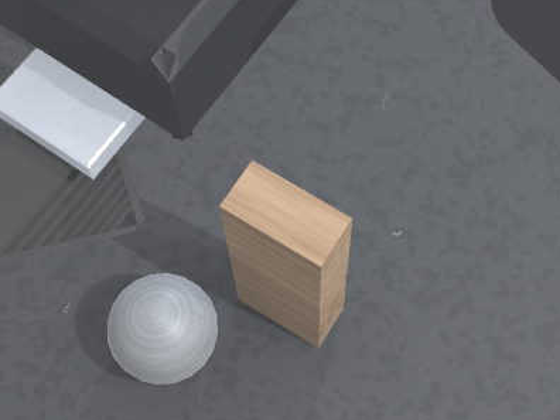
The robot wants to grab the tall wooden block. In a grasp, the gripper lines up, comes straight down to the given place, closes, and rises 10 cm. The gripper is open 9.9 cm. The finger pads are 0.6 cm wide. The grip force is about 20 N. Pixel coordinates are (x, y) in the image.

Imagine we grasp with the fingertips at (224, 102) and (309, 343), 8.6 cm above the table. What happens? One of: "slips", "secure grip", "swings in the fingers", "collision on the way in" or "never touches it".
slips
